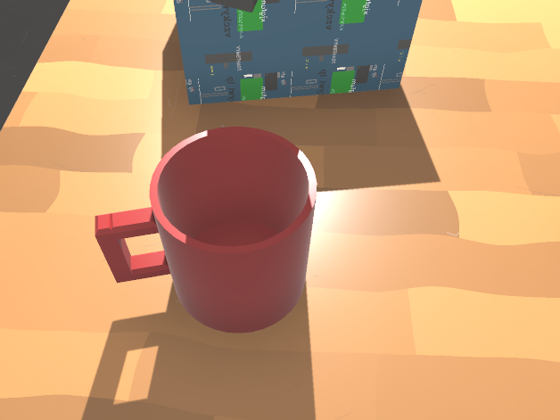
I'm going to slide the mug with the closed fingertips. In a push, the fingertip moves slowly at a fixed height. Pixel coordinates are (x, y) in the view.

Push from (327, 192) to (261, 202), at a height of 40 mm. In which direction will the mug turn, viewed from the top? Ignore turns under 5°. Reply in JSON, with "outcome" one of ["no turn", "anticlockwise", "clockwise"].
{"outcome": "anticlockwise"}
